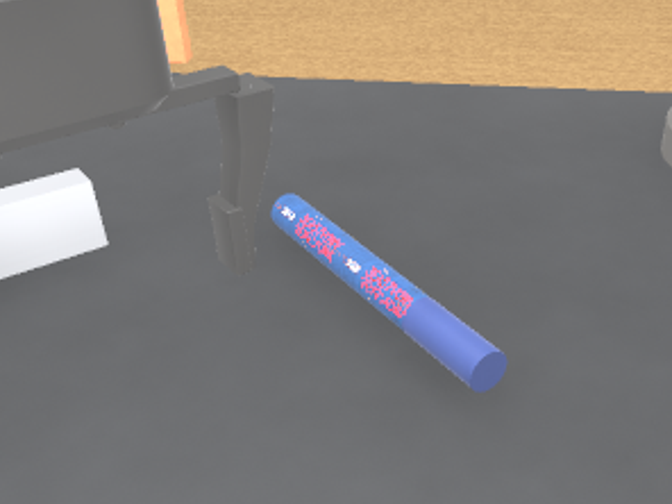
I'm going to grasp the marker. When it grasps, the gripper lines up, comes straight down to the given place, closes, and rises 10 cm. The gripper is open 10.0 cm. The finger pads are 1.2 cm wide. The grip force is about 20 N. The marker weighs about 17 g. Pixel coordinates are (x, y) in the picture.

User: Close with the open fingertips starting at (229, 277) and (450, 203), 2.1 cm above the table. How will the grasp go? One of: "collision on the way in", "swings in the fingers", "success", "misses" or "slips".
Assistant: misses
